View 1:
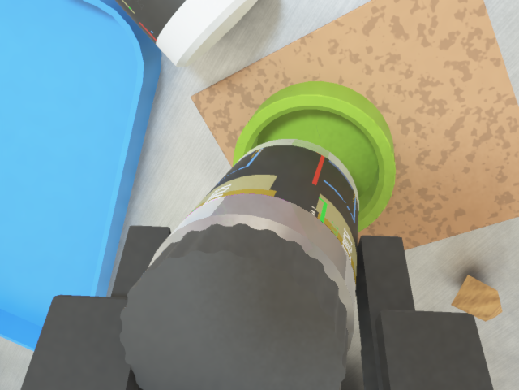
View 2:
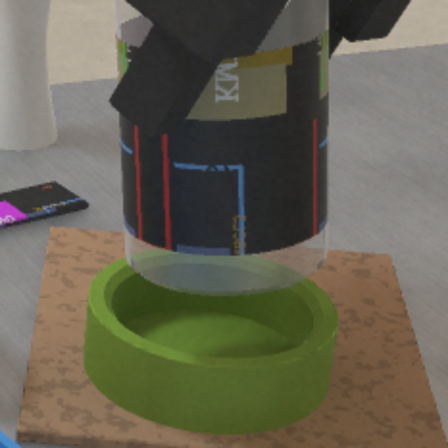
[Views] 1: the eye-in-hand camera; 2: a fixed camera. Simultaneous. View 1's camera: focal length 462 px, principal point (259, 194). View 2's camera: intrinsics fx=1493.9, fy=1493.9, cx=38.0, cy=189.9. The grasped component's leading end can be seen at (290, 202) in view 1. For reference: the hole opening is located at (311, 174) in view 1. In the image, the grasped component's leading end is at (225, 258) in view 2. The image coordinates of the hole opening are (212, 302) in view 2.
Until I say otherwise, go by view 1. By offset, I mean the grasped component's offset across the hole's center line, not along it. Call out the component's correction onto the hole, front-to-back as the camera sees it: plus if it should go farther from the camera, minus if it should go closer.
-5 mm

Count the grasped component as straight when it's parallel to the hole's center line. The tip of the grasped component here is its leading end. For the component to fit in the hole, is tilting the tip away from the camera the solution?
No

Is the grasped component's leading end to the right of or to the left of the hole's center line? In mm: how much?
left, 4 mm

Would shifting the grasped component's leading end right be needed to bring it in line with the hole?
yes

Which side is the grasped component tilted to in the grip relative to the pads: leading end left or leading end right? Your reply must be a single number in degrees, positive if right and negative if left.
11
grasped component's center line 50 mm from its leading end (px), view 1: (262, 271)
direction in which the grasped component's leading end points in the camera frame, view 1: [0.21, -0.34, 0.92]
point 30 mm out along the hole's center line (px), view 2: (225, 192)
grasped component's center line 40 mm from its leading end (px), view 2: (222, 98)
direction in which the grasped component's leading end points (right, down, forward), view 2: [0.06, 0.94, 0.34]
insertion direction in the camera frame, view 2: [-0.05, 0.91, 0.41]
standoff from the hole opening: 15 mm
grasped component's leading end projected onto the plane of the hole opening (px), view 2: (219, 315)
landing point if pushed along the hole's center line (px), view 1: (297, 183)
